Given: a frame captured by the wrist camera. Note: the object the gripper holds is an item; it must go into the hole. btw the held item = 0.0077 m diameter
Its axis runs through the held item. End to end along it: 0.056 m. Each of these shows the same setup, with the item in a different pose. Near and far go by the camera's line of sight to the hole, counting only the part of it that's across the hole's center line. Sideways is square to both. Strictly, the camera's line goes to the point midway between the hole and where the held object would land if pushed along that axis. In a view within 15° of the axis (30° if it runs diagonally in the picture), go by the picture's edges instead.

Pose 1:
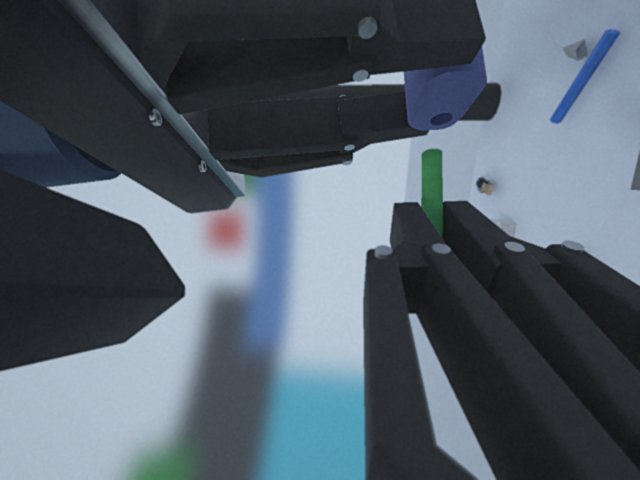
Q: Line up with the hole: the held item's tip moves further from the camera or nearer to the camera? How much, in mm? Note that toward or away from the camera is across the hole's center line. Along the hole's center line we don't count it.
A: Nearer, 1.8 mm
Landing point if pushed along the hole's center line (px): [429, 125]

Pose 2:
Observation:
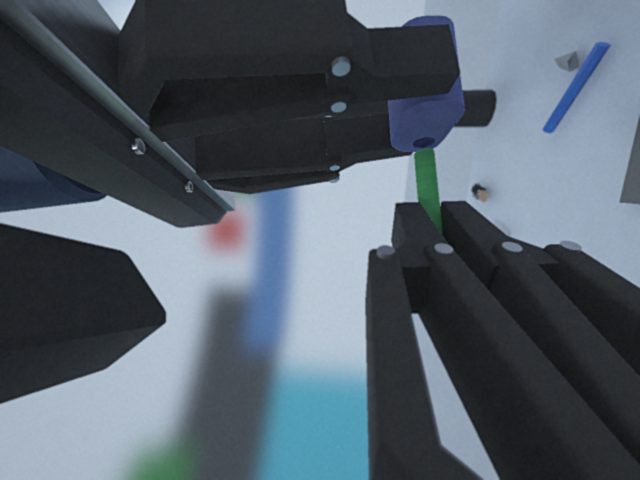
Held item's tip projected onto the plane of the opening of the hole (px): [423, 143]

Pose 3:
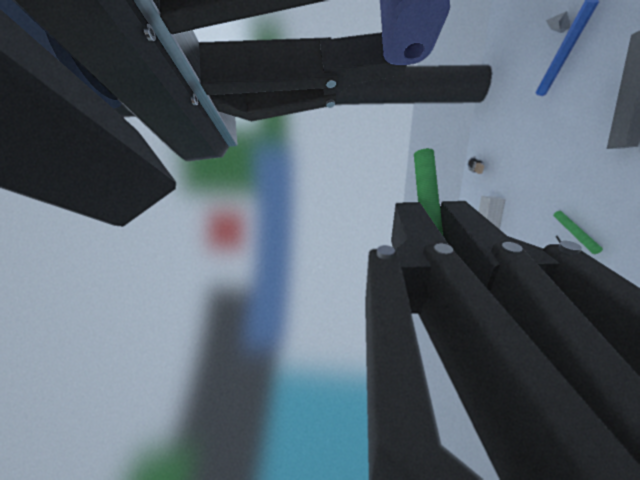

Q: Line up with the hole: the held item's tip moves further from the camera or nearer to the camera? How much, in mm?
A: 0.0 mm
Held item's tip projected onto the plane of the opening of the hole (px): [413, 51]
